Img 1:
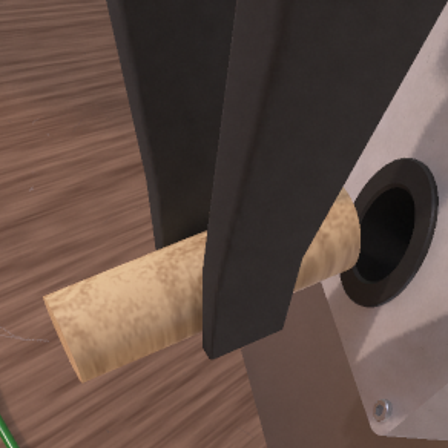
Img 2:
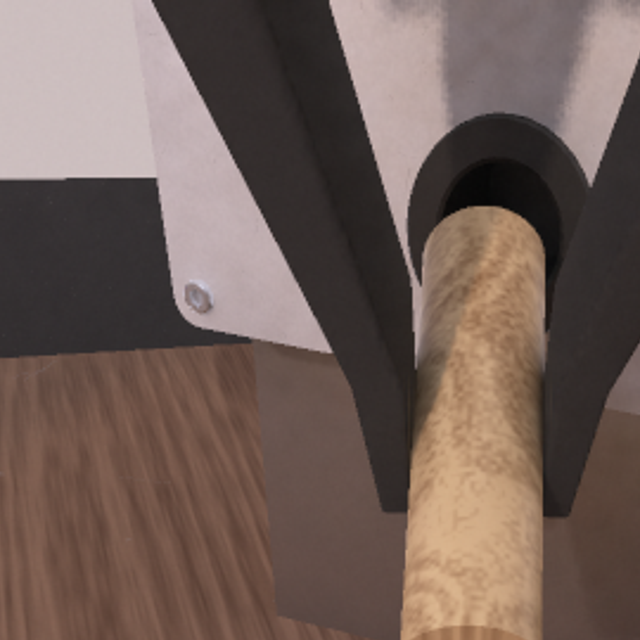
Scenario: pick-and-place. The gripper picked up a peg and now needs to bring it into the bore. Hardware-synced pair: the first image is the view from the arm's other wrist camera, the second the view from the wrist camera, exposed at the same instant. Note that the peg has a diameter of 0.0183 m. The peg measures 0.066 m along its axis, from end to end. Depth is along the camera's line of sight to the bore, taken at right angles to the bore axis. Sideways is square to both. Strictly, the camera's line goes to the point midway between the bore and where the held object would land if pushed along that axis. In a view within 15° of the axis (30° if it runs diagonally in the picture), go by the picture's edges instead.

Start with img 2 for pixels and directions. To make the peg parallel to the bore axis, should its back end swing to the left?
yes

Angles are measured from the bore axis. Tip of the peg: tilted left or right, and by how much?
Left by 13°

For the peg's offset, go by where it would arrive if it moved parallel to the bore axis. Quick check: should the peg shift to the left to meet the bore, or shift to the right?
It should shift to the left.

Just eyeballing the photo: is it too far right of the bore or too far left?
It's too far right.

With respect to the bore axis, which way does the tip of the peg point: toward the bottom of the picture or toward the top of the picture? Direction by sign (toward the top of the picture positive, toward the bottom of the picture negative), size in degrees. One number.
+26

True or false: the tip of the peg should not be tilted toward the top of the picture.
True
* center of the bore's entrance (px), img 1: (380, 235)
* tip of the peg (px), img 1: (337, 227)
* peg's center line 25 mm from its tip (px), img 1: (237, 268)
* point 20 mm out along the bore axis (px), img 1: (311, 216)
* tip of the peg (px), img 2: (483, 264)
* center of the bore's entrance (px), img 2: (498, 239)
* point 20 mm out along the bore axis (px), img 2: (462, 276)
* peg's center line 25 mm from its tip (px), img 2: (479, 401)
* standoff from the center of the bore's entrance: 13.2 mm
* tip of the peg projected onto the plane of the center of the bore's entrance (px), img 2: (506, 240)
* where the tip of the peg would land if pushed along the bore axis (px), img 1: (382, 239)

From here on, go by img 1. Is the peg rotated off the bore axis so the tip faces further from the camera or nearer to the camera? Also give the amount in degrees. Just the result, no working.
nearer, 1 degree
